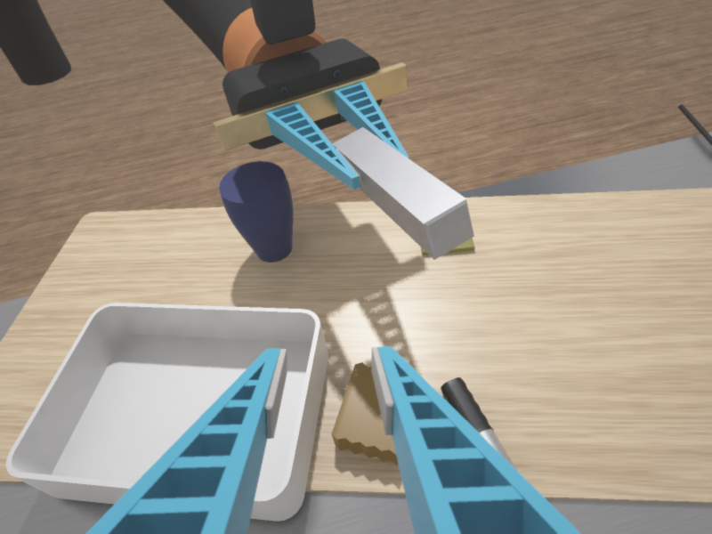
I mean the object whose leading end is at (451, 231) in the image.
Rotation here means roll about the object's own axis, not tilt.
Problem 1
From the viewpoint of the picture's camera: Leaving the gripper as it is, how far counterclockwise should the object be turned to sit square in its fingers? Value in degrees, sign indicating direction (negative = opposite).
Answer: -9.6

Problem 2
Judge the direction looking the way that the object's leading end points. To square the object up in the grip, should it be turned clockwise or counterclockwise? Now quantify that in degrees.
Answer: Counterclockwise, 9.6°

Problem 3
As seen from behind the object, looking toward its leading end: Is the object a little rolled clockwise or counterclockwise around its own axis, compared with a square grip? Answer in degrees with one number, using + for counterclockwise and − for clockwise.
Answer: -9.6

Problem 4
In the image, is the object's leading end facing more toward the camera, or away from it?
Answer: Toward
